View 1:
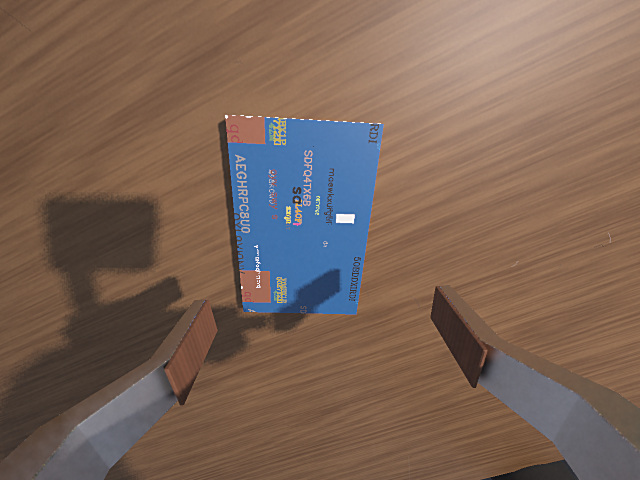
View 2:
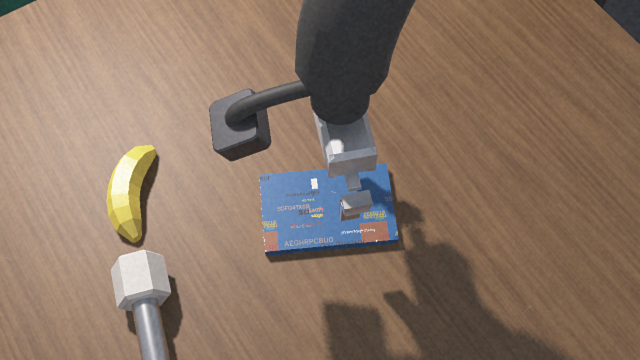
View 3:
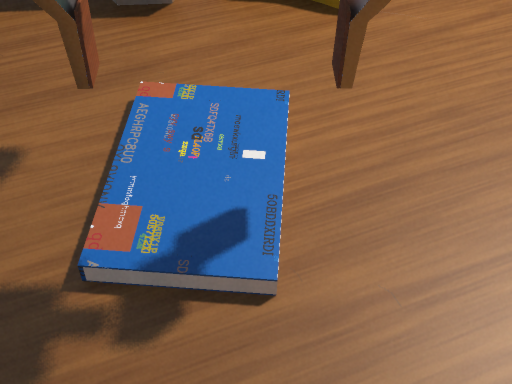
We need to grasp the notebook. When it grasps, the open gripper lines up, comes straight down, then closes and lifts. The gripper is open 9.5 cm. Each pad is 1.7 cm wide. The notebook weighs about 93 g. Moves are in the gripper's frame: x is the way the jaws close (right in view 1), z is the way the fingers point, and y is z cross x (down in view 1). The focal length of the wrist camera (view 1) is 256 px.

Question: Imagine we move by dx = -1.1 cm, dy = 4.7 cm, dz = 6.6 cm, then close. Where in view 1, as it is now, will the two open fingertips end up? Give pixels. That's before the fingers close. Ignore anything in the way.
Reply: (244, 304) and (372, 297)

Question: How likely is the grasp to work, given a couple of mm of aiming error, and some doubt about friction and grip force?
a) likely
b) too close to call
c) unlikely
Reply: b
